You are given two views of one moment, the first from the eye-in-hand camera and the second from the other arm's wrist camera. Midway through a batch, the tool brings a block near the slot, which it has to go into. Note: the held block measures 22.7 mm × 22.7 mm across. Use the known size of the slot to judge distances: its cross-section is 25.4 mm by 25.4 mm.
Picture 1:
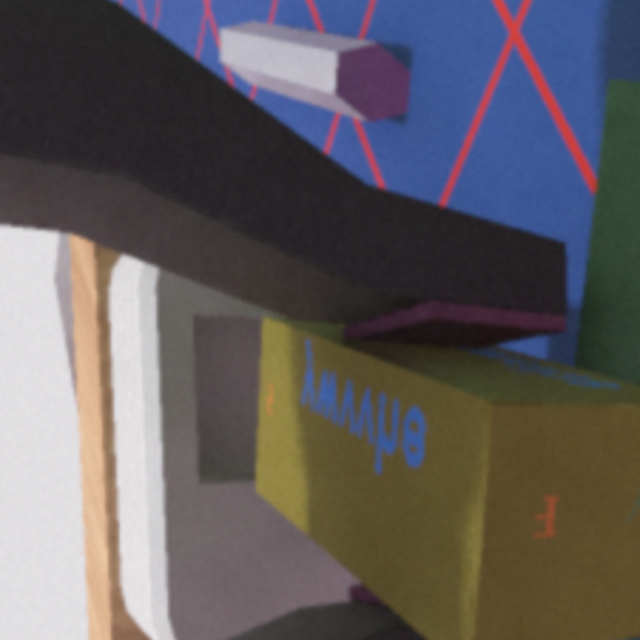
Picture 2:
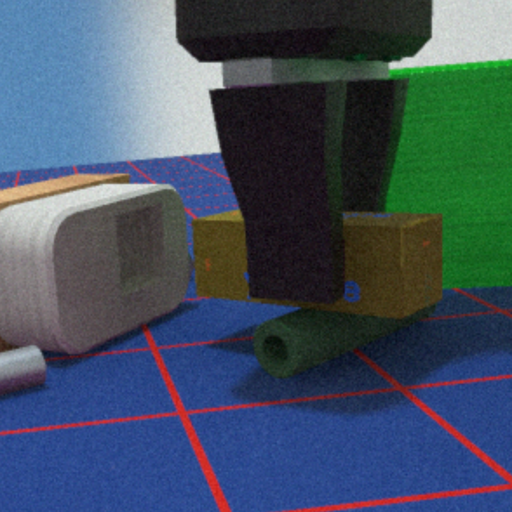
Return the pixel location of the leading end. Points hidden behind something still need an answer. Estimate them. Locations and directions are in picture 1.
(356, 406)

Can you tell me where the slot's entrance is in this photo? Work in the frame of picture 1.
(295, 399)

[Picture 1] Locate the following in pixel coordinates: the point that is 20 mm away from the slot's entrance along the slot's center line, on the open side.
(340, 405)

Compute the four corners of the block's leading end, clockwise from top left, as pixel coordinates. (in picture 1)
(265, 319), (444, 334), (434, 480), (258, 486)

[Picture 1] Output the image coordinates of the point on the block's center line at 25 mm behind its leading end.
(428, 441)

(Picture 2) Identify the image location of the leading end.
(216, 251)

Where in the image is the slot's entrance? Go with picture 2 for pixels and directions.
(142, 248)

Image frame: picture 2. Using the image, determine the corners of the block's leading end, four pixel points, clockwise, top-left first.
(191, 220), (236, 210), (240, 280), (196, 294)

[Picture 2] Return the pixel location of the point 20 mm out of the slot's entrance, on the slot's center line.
(195, 251)

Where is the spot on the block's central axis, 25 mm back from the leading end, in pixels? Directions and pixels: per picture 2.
(287, 256)

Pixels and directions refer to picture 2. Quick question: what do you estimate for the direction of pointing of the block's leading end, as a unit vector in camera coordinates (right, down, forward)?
[-0.72, -0.09, 0.68]

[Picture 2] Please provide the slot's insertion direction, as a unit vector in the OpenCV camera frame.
[-0.81, -0.08, 0.59]

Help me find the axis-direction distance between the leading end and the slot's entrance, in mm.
27.3 mm

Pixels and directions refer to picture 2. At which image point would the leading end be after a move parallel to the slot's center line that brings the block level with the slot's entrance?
(142, 247)

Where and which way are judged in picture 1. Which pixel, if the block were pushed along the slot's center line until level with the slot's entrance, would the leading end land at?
(294, 398)

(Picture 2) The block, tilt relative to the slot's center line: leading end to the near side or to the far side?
far side

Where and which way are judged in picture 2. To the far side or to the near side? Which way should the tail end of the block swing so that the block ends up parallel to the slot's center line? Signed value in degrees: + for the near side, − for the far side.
-7.2

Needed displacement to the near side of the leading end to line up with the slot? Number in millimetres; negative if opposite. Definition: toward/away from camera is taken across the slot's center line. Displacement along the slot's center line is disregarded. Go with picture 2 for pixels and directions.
0.1

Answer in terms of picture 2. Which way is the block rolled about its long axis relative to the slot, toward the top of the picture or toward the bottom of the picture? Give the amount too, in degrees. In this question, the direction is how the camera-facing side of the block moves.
up, 1.6°
